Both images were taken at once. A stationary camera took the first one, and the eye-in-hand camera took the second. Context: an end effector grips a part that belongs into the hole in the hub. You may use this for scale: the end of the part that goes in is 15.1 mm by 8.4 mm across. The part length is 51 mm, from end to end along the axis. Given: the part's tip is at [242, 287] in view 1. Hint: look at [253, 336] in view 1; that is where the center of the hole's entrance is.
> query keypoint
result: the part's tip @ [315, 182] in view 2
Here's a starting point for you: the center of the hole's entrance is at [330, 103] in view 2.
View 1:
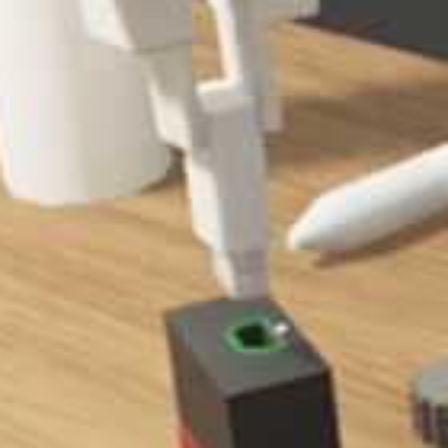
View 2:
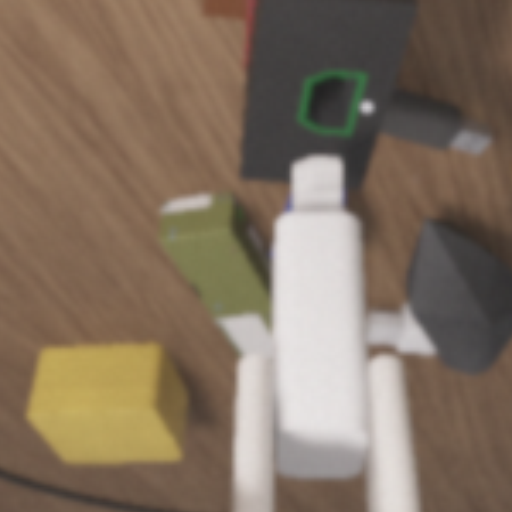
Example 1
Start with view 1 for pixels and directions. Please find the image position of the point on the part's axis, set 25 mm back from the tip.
[229, 195]
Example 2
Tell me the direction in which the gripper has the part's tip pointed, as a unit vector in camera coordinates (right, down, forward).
[0.04, 0.90, 0.43]
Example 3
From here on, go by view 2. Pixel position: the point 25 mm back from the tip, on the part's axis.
[317, 300]
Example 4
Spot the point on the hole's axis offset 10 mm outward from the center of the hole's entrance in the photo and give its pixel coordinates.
[331, 142]
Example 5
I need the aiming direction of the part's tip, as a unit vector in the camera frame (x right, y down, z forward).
[0.02, -0.73, 0.68]
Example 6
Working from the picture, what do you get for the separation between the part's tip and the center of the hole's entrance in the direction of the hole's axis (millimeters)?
16.3
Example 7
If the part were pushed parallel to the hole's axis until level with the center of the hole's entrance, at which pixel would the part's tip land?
[314, 117]
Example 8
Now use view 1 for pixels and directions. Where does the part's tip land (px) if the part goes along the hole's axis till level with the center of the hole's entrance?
[250, 345]
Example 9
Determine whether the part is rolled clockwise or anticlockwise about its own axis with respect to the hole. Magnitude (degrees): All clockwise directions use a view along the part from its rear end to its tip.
6 degrees anticlockwise
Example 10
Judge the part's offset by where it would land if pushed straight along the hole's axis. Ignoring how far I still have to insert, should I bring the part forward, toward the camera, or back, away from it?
I should bring it back.
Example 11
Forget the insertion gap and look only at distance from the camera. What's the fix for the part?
Move it away from the camera.
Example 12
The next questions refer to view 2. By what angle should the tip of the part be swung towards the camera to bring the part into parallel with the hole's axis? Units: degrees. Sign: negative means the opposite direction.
0
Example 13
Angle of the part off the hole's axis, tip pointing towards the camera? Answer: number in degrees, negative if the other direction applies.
0
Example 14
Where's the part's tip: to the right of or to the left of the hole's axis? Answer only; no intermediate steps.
Left
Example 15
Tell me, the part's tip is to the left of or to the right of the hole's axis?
Left
